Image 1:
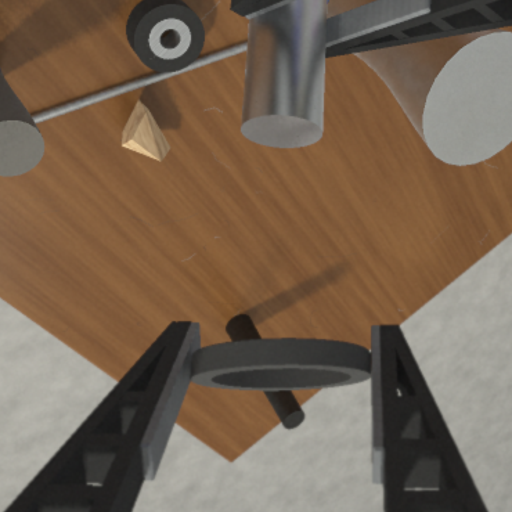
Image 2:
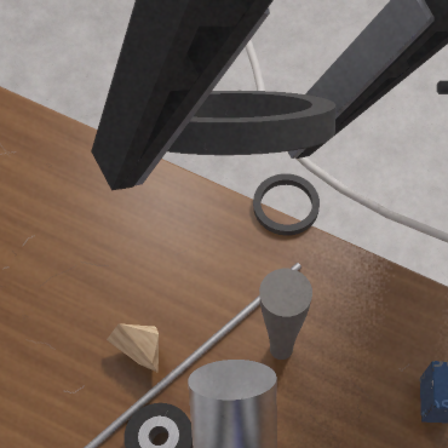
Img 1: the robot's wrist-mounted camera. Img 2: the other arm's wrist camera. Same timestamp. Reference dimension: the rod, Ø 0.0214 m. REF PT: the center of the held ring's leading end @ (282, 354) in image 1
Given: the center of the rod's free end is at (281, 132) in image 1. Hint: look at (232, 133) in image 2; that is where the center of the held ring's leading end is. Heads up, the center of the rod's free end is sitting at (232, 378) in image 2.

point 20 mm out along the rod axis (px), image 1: (277, 204)
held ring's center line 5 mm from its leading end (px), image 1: (281, 377)
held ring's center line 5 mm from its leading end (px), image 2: (231, 106)
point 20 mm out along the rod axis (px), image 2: (229, 301)
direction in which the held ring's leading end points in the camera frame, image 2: [0.00, 0.88, 0.47]
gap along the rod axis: 58 mm
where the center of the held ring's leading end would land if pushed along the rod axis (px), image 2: (242, 393)
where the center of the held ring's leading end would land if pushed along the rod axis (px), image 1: (293, 120)
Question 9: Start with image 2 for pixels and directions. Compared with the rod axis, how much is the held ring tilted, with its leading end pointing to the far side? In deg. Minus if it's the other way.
3
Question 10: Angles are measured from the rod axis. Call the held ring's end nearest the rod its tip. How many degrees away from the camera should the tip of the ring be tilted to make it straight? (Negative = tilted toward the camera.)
-3°
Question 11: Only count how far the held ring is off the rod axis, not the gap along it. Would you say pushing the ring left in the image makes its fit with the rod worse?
No
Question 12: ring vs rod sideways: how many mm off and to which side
2 mm, right
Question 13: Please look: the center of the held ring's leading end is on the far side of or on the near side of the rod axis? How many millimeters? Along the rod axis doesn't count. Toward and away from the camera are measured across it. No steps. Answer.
8 mm to the near side
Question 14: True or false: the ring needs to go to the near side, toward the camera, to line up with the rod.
False
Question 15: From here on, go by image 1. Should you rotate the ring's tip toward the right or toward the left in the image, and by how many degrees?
Toward the right, 2°
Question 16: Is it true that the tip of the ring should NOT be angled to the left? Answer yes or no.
yes
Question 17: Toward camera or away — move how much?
8 mm away from the camera.
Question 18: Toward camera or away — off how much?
8 mm toward the camera.
